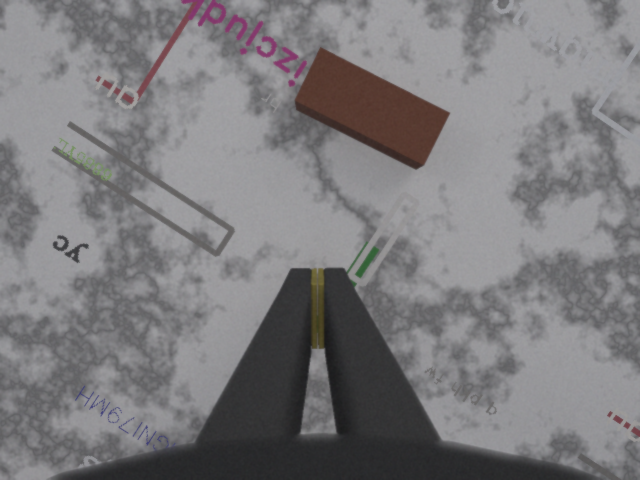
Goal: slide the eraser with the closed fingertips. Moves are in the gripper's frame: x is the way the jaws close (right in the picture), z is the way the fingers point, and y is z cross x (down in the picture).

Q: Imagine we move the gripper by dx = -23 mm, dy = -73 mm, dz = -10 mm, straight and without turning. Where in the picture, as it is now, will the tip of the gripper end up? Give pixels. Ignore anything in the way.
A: (234, 75)

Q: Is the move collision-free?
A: Yes

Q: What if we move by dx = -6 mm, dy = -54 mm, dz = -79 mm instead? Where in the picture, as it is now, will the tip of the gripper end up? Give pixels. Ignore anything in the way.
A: (263, 171)

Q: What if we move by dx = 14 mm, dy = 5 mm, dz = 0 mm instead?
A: (356, 311)
